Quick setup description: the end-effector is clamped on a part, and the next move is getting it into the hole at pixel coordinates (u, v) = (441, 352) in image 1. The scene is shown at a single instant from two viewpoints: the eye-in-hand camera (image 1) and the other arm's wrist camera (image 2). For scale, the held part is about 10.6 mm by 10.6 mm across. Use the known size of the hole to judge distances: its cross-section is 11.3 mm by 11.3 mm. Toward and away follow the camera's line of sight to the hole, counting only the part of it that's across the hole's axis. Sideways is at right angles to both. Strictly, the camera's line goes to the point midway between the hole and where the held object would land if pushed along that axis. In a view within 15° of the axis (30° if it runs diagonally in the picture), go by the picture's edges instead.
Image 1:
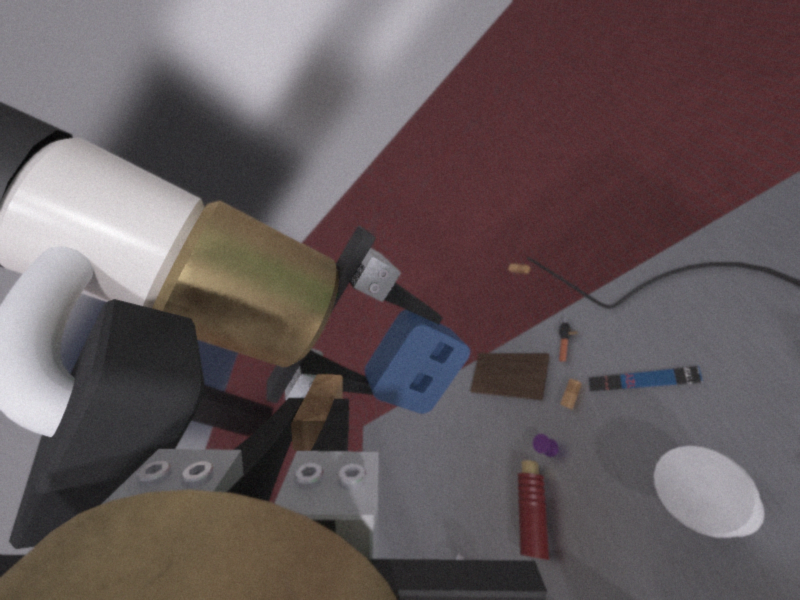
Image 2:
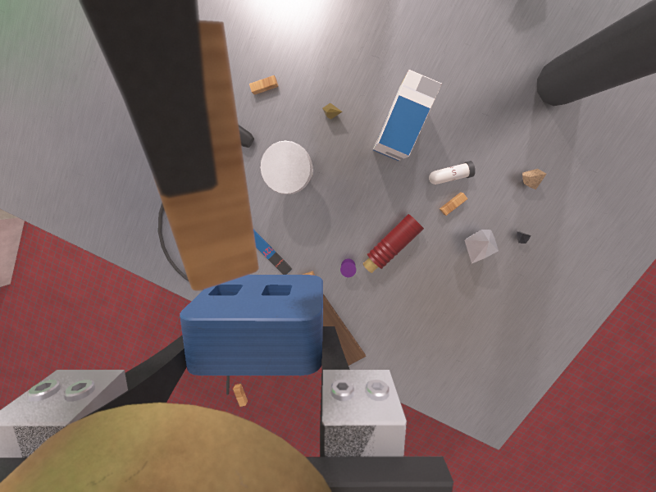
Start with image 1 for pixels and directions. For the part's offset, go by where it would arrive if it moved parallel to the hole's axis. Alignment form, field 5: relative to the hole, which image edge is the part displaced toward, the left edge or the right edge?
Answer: Left edge

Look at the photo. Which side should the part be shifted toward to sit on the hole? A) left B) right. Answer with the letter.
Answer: B

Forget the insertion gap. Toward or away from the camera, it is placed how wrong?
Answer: Too much toward the camera

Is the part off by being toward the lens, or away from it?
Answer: Toward the lens, 41.3 mm.

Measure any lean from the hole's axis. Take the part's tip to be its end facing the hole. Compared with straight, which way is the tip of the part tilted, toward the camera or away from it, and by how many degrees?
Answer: Away from the camera, 17°

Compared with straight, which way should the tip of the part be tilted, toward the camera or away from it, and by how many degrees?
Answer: Toward the camera, 17°

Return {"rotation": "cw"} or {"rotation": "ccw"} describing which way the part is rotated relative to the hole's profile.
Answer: {"rotation": "ccw"}

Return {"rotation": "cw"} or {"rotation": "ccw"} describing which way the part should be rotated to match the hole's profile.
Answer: {"rotation": "cw"}

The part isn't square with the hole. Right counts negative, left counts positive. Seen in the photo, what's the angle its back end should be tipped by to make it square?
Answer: -12°

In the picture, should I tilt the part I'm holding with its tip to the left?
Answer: Yes
